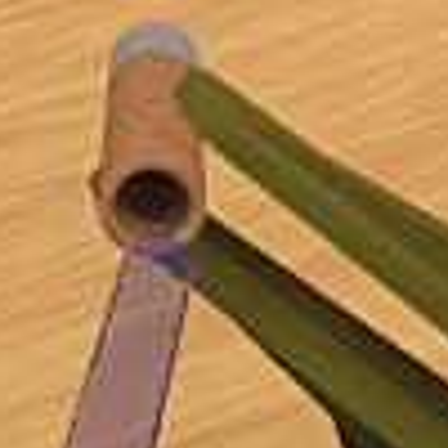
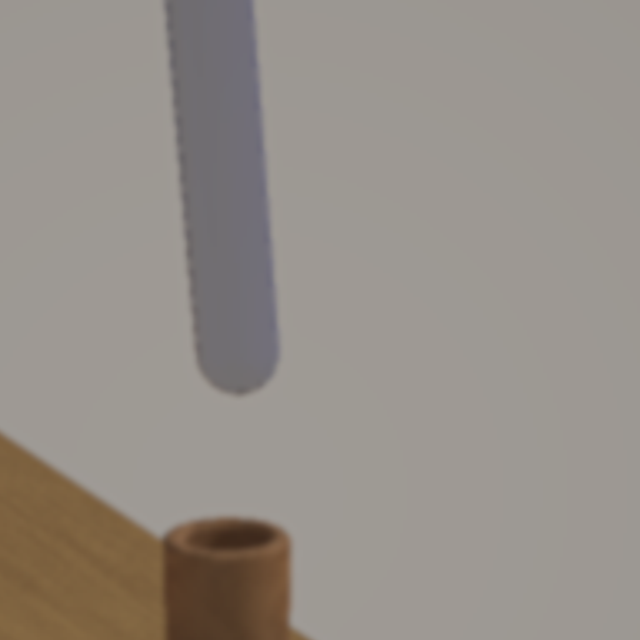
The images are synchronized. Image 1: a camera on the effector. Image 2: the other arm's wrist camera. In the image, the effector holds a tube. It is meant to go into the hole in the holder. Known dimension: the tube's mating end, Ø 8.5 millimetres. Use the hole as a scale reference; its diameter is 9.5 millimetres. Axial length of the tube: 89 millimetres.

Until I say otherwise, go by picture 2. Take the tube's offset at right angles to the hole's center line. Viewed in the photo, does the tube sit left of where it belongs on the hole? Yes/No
No
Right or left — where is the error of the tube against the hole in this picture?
Right
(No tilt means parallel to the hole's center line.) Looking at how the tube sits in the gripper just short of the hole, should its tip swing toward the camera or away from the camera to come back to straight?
Its tip should swing 5° away from the camera.
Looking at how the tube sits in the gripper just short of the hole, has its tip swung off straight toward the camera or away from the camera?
Its tip has swung 5° toward the camera.
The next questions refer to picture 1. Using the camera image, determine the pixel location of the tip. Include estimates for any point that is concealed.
(161,253)
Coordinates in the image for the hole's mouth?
(151,208)
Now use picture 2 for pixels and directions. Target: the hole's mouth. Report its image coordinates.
(226,535)
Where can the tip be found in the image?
(240,393)
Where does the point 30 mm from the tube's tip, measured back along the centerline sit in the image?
(216,89)
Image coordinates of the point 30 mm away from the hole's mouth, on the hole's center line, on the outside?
(223,247)
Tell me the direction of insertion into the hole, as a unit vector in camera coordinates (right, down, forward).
[0.01, 0.96, 0.28]
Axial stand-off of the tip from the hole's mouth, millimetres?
15.3 mm
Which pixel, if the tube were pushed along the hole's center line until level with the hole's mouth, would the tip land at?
(242,535)
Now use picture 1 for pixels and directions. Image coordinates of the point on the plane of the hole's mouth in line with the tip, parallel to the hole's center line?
(162,200)
